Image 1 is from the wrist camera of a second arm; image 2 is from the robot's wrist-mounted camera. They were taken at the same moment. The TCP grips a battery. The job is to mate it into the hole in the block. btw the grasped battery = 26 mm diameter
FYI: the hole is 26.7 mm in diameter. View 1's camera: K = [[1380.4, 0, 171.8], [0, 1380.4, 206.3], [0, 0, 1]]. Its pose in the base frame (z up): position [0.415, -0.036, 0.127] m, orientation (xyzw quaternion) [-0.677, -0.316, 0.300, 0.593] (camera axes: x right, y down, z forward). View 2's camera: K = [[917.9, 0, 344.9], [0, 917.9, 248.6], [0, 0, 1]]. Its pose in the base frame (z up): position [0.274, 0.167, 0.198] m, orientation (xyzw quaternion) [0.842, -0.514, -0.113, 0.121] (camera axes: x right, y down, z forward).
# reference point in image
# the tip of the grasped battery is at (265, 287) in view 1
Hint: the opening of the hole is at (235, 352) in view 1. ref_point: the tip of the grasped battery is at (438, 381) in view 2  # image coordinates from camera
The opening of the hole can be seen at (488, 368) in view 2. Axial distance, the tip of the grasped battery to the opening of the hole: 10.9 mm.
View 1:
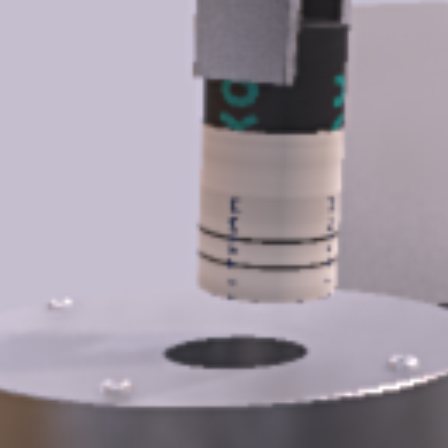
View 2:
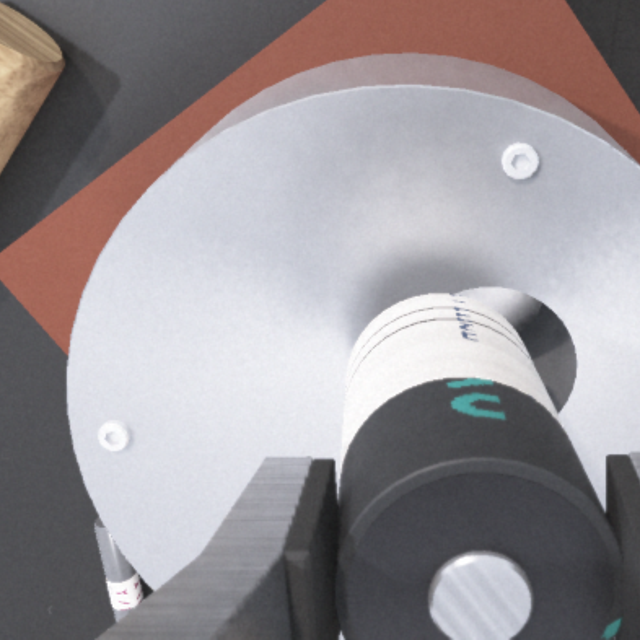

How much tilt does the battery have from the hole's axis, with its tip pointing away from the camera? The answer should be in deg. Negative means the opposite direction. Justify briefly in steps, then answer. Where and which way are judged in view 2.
If it were straight, the battery would be seen about 27° from end-on
It's seen about 22° from end-on
Its rear end leans 27 - 22 = 5° toward the camera, so its tip points away from the camera
=> 5
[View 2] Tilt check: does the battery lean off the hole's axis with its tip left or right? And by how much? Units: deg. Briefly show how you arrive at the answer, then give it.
Tip at (438, 381)
50 mm back along its center line: (479, 595)
If it were straight, that would be at (454, 635)
The difference has a component of 30.4 px right
At about 11.31 px/mm, that's 30.4 / 11.31 = 2.7 mm
Its rear end leans asin(2.7 / 50) = 3° that way, so its tip points left
=> left, 3 degrees
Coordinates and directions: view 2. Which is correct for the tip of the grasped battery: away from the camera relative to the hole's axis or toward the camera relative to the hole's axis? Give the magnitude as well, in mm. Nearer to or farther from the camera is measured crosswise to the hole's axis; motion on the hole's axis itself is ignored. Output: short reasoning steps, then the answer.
View 2: tip at (438, 381), hole at (488, 368)
View 1: tip at (265, 287), hole at (235, 352)
Let g be the gap along the axis, d the offset away from view 2's camera, and s the offset to the right in view 2
s ≈ -7.4 mm
In view 2 it looks 0.6 mm out along the axis: 0.44 g + 0.89 d + 0.05 s = 0.6
In view 1 it looks 12.0 mm out along the axis: 0.98 g + 0.05 d - 0.21 s = 12.0
Solving: g = 10.9 mm, d = -4.3 mm
=> toward, 4.3 mm
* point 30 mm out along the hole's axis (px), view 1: (231, 191)
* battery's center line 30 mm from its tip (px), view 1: (272, 129)
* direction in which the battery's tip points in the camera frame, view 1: [-0.03, 0.98, 0.19]
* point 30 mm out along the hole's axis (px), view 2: (508, 477)
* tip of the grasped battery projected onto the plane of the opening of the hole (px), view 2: (436, 348)
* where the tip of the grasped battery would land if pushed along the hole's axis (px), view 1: (266, 344)
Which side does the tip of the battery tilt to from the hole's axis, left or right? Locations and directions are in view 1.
left
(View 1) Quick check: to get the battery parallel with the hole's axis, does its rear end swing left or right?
left
